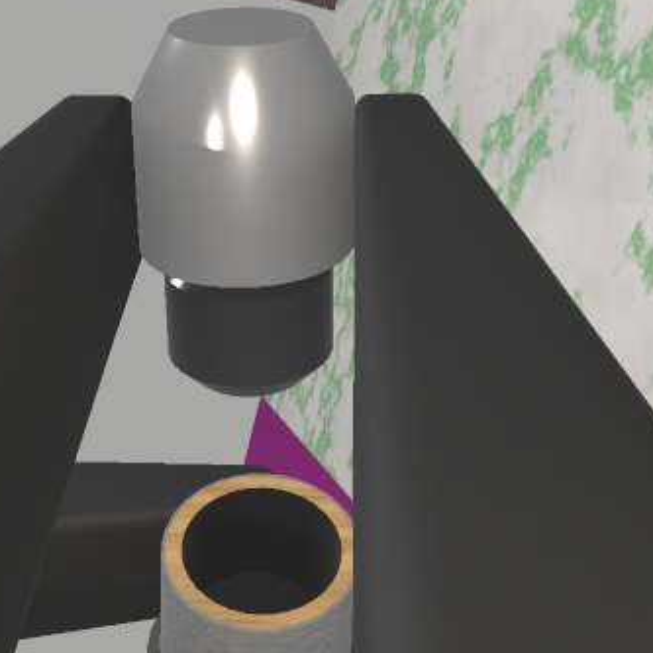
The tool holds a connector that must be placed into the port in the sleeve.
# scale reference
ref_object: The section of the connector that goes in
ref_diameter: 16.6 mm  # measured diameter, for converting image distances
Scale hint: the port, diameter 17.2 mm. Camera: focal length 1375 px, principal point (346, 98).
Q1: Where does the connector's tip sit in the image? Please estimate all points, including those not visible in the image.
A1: (251, 367)

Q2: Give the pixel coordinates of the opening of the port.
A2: (262, 548)

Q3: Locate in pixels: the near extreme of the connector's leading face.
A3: (248, 396)

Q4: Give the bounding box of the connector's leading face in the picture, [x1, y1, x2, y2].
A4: [194, 339, 308, 396]

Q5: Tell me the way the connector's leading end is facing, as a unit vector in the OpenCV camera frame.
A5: [0.01, 0.95, 0.31]

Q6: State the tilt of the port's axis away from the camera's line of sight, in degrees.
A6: 41

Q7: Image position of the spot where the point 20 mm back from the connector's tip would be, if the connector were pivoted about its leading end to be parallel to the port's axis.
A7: (260, 204)

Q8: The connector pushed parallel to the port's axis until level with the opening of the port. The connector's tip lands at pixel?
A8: (243, 523)

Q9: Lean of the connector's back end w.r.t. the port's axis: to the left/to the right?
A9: Left

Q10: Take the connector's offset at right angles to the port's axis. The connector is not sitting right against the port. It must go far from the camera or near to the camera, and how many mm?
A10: Near to the camera, by 3.2 mm.

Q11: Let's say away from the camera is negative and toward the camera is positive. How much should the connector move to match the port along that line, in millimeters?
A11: +3.2 mm

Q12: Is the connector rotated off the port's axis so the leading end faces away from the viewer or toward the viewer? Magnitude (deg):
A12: 12° toward
